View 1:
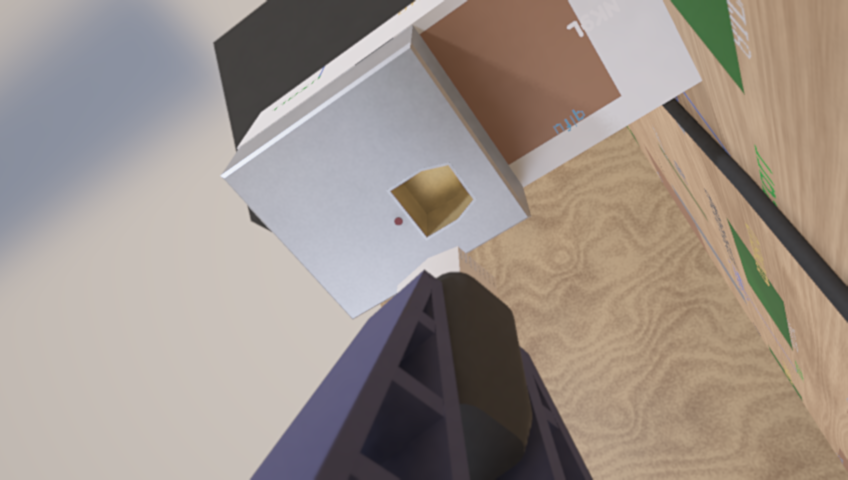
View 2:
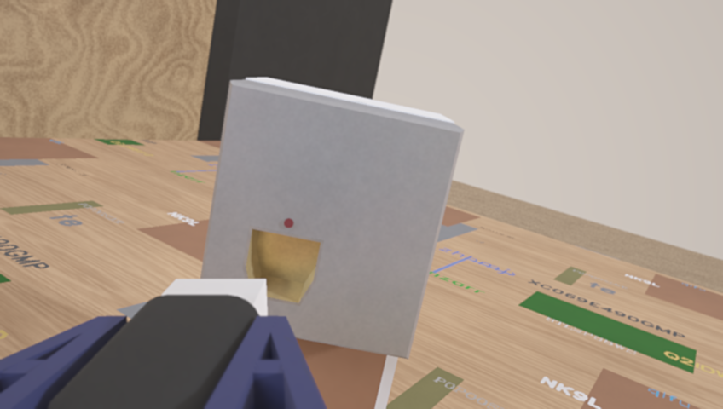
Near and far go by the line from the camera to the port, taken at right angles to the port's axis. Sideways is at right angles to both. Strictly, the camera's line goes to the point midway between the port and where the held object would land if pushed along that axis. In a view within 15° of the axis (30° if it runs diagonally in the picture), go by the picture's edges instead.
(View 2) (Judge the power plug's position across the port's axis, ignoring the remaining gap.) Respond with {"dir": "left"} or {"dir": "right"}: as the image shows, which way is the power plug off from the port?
{"dir": "left"}
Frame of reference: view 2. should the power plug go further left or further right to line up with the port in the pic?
further right
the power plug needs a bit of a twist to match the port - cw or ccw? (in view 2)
cw
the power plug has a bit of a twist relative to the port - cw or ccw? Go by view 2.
ccw
